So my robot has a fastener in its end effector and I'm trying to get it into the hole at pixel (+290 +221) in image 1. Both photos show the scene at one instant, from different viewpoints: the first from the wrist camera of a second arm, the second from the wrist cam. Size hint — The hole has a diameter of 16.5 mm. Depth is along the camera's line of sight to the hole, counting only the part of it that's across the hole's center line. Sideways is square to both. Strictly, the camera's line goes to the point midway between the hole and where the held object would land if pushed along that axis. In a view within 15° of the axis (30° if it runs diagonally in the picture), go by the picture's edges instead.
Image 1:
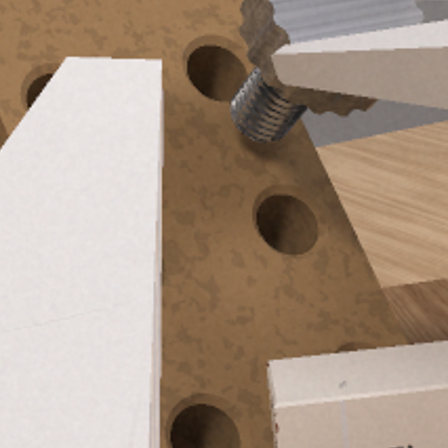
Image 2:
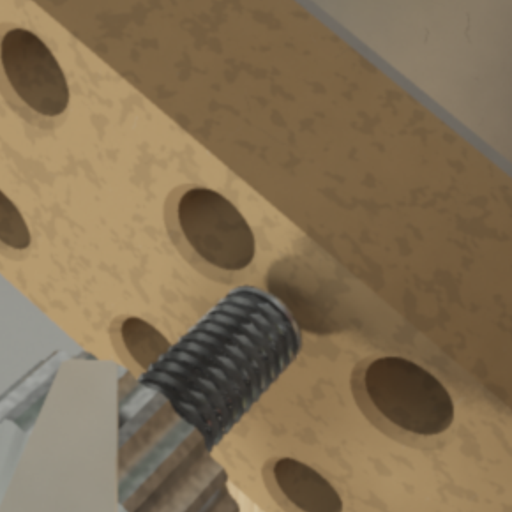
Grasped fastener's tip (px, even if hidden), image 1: x=258, y=116
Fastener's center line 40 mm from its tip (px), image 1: x=329, y=27
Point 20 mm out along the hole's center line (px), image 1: x=325, y=183
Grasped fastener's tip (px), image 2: x=264, y=322
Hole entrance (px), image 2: x=403, y=403
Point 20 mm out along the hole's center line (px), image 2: x=341, y=483
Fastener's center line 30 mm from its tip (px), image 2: x=150, y=438
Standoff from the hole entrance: 6.4 mm
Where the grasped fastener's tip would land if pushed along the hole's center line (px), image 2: x=286, y=301
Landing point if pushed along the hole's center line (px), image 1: x=248, y=129
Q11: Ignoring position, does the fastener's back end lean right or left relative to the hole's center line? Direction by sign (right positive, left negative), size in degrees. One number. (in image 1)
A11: 0
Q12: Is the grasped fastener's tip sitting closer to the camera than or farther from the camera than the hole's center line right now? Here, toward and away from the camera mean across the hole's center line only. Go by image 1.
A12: Farther
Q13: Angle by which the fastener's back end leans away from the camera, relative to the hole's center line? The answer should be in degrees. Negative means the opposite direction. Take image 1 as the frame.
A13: 0
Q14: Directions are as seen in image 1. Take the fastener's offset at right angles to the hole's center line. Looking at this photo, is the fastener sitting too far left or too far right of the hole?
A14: It's sitting too far left.
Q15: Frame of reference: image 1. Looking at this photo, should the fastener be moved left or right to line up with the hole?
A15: It should be moved right.
